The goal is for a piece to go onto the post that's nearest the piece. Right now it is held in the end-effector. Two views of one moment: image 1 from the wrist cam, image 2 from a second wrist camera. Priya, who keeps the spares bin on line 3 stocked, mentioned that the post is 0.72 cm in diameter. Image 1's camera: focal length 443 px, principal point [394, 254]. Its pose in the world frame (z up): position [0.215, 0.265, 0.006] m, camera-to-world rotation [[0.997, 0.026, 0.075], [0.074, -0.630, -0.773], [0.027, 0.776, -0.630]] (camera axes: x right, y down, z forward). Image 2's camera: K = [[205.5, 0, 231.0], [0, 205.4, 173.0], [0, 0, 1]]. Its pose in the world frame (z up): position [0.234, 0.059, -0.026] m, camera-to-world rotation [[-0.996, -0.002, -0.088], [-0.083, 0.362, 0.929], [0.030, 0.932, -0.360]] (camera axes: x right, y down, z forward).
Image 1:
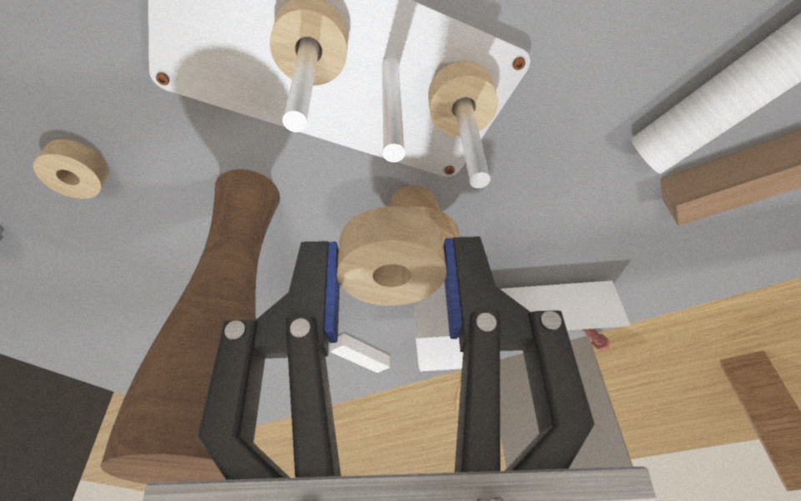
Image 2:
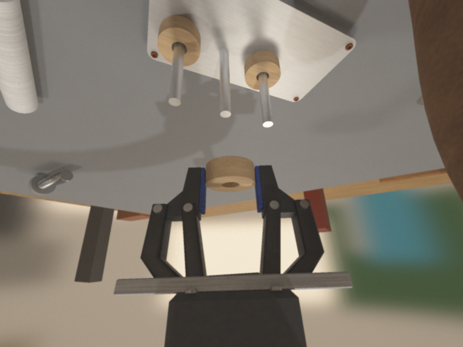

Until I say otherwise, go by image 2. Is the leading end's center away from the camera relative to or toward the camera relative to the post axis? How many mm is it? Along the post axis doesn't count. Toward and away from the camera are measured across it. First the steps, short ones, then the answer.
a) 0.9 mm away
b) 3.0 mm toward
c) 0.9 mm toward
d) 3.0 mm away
Image 2: leading end at [229, 166], post at [225, 114]
Image 1: leading end at [390, 242], post at [394, 153]
Let g be the gap along the axis, d the offset away from image 2's camera, and s the offset to the right in image 2
s ≈ 1.9 mm
In image 2 it looks 29.8 mm out along the axis: 0.8 g + 0.61 d - 0.01 s = 29.8
In image 1 it looks 24.2 mm out along the axis: 0.62 g - 0.79 d - 0.02 s = 24.2
Solving: g = 38.0 mm, d = -0.9 mm
Answer: c
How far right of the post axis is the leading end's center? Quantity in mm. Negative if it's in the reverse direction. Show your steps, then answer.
Leading end at [229, 166], post at [225, 114]
Gap along the axis ≈ 38.1 mm
Pushed straight on, it lands at [228, 113]
Its miss has a component of 2.9 px right
Scale that way ≈ 1.51 px/mm
Offset = 2.9 / 1.51 = 1.9 mm
Answer: 1.9
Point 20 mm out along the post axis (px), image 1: [395, 194]
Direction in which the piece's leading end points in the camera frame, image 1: [-0.03, -0.78, 0.63]
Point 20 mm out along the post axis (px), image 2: [226, 140]
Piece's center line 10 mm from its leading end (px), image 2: [230, 182]
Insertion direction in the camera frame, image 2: [-0.03, -0.93, 0.36]
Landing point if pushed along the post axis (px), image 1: [388, 155]
